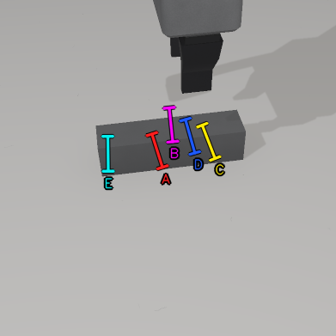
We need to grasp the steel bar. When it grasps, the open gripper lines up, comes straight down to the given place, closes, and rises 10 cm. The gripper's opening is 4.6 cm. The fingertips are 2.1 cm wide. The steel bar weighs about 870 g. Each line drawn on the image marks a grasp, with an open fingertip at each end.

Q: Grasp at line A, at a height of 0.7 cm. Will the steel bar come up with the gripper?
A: Yes.
